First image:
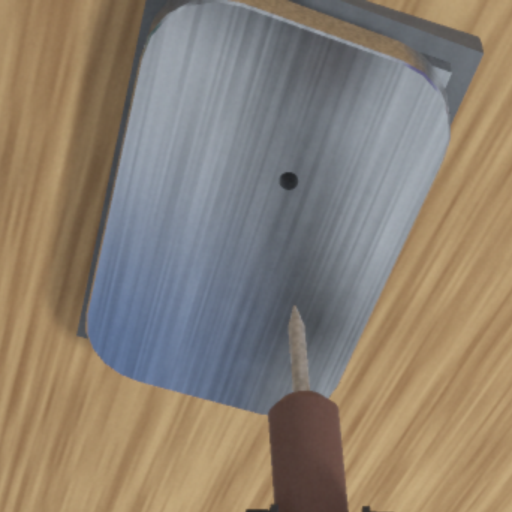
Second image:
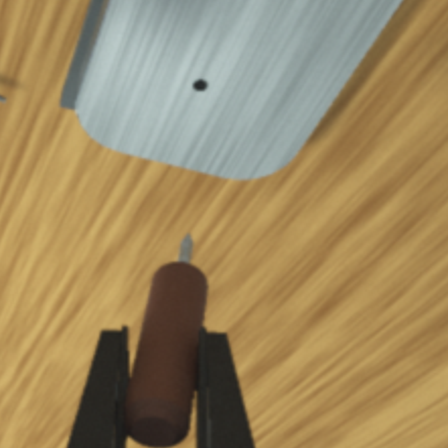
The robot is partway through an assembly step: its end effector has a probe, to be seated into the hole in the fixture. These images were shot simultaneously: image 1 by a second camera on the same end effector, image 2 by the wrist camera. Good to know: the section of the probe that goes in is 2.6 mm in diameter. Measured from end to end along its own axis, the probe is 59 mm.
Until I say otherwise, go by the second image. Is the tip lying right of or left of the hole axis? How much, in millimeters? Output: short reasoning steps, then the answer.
Tip at (188, 233), hole at (200, 85)
Gap along the axis ≈ 41.1 mm
Pushed straight in, it lands at (189, 90)
Its miss has a component of 10.9 px left
Scale that way ≈ 4.4 px/mm
Offset = 10.9 / 4.4 = 2.5 mm
Answer: 2.5 mm left
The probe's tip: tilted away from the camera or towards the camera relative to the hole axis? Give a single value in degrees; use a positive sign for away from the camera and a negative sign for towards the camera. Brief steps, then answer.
If it were straight, the probe would be seen about 52° from end-on
It's seen about 31° from end-on
Its rear end leans 52 - 31 = 21° towards the camera, so its tip points away from the camera
Answer: 21
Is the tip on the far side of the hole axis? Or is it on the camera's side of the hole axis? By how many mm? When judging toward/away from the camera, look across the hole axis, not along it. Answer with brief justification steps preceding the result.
The second image: tip at (188, 233), hole at (200, 85)
The first image: tip at (294, 305), hole at (288, 181)
Let g be the gap along the axis, d the offset away from the second image's camera, and s the offset to the right in the second image
s ≈ -2.5 mm
In the second image it looks 28.9 mm out along the axis: 0.68 g + 0.74 d + 0.01 s = 28.9
In the first image it looks 18.4 mm out along the axis: 0.49 g - 0.87 d + 0.1 s = 18.4
Solving: g = 40.8 mm, d = 1.6 mm
Answer: 1.6 mm to the far side
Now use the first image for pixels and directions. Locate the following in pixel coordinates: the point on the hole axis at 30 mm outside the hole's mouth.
(282, 274)
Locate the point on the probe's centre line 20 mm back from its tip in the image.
(303, 418)
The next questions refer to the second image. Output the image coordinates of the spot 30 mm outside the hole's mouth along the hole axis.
(200, 186)
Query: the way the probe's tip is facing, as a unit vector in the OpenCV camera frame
[0.13, -0.62, 0.77]
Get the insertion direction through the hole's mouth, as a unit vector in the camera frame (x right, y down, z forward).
[0.03, -0.87, 0.50]
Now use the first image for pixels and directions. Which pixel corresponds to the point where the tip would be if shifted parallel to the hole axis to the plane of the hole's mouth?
(301, 172)
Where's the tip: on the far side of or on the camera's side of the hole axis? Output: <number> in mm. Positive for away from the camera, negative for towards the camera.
-1.8
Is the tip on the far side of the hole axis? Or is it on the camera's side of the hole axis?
camera's side
